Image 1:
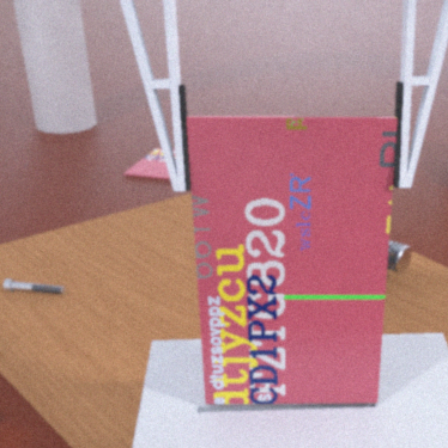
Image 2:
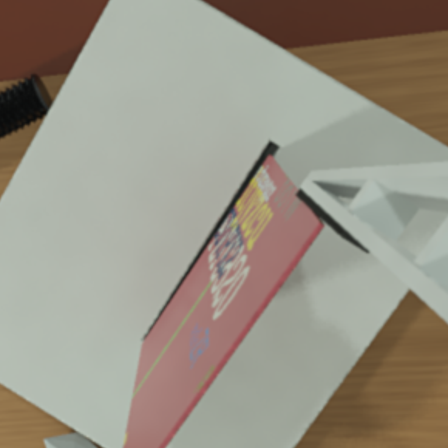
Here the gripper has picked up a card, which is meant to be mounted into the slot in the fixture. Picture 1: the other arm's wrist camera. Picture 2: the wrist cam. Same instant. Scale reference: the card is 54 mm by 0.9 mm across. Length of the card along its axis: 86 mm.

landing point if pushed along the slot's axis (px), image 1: (291,406)
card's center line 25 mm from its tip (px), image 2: (206,279)
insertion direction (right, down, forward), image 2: [0.19, -0.23, 0.96]

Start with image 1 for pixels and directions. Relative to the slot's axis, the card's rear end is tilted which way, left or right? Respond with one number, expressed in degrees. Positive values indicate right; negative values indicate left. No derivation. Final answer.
1
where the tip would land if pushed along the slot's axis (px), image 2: (205,252)
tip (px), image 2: (204,253)
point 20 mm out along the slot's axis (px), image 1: (285,352)

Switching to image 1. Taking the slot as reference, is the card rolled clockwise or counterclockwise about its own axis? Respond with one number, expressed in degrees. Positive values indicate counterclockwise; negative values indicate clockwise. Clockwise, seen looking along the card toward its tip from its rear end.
-1
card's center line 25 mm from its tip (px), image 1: (291,331)
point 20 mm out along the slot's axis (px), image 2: (206,262)
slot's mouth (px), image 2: (209,246)
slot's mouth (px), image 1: (286,406)

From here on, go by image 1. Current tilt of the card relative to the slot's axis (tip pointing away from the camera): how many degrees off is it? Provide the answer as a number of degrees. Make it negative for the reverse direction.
-4

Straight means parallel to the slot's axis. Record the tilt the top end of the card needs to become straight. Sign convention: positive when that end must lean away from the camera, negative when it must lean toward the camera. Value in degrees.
-4°
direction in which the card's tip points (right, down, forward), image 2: [0.14, -0.27, 0.95]
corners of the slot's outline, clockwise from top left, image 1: (197,406), (374,401), (375,406), (196,411)
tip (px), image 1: (291,403)
